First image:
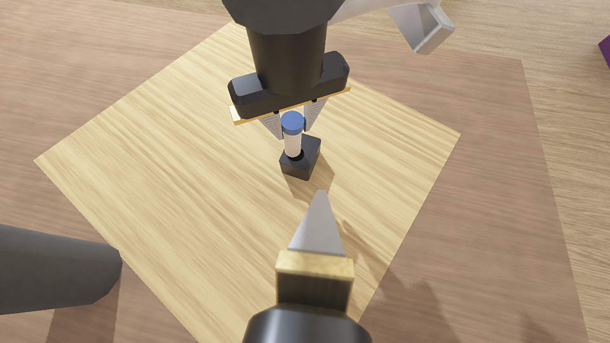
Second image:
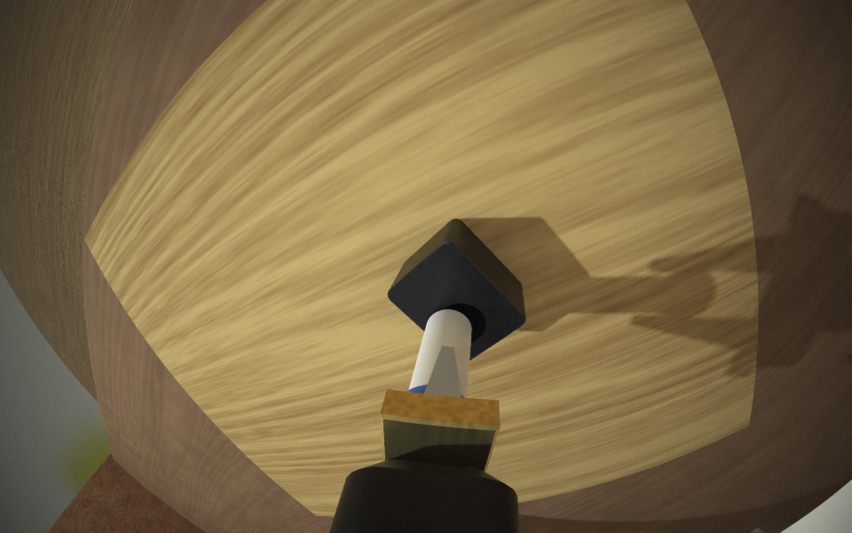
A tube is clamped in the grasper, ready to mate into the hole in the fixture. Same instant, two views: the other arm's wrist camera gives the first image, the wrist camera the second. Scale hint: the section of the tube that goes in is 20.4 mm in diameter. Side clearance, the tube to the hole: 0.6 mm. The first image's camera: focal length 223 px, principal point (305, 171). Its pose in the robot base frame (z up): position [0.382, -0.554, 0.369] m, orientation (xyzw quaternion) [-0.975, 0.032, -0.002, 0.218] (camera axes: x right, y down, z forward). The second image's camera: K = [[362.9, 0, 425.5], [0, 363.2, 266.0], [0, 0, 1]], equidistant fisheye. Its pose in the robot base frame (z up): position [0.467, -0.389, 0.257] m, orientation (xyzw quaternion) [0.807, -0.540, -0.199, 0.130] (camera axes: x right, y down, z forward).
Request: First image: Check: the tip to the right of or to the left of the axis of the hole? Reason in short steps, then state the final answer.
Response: Tip at (292, 150), hole at (295, 153)
Gap along the axis ≈ 1.5 mm
Pushed straight in, it lands at (292, 151)
Its miss has a component of 2.7 px to the left
Scale that way ≈ 0.78 px/mm
Offset = 2.7 / 0.78 = 3.5 mm
Final answer: left

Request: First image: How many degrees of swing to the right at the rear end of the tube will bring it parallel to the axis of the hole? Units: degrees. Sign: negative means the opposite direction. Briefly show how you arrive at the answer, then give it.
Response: Tip at (292, 150)
50 mm back along its center line: (292, 127)
If it were straight, that would be at (289, 126)
The difference has a component of 2.5 px to the right
At about 0.93 px/mm, that's 2.5 / 0.93 = 2.7 mm
Its rear end leans asin(2.7 / 50) = 3° that way, so its tip points to the left
Final answer: -3

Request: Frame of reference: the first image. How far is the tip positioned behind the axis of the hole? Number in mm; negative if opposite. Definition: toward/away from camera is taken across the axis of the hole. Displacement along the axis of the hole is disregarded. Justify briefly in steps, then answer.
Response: The first image: tip at (292, 150), hole at (295, 153)
The second image: tip at (449, 328), hole at (461, 323)
Let g be the gap along the axis, d the offset away from the first image's camera, and s the offset to the right in the first image
s ≈ -3.4 mm
In the first image it looks 4.8 mm out along the axis: 0.5 g + 0.87 d + 0.01 s = 4.8
In the second image it looks 2.8 mm out along the axis: 0.57 g - 0.17 d - 0.8 s = 2.8
Solving: g = 1.5 mm, d = 4.7 mm
Final answer: 4.7
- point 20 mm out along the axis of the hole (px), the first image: (294, 145)
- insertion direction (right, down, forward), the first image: [0.01, 0.43, 0.90]
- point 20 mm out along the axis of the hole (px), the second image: (456, 351)
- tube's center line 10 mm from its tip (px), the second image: (447, 340)
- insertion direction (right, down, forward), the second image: [0.18, -0.43, 0.89]
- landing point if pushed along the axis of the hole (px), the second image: (449, 326)

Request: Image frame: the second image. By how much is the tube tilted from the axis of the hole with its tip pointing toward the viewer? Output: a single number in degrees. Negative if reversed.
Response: -3
